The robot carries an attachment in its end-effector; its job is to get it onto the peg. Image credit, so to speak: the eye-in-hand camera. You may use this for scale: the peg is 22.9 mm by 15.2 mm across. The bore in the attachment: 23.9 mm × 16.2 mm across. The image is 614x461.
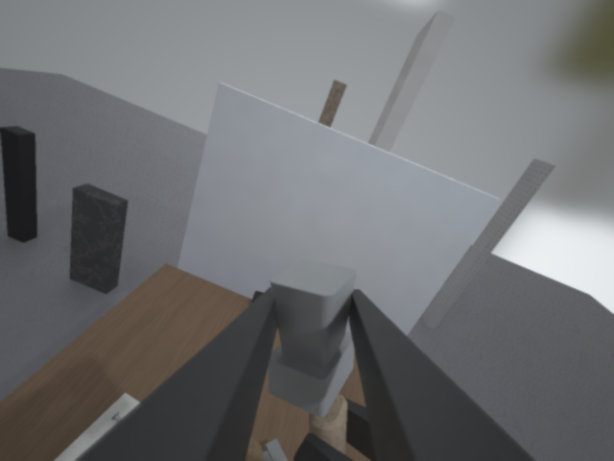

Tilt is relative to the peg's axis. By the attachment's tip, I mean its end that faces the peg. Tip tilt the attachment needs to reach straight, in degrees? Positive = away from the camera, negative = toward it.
-3°
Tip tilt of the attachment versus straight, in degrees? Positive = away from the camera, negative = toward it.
+3°
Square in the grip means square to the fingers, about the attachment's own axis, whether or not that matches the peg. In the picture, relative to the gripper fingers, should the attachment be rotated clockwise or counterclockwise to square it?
It should be rotated counterclockwise.
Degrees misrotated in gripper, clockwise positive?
+27°
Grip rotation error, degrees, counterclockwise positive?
-27°
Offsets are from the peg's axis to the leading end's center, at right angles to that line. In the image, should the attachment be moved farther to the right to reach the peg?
Yes
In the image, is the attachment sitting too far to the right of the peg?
No
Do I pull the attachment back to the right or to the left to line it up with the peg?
right
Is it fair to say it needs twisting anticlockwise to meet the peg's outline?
Yes
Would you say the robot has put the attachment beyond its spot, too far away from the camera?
Yes
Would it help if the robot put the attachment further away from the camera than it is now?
No
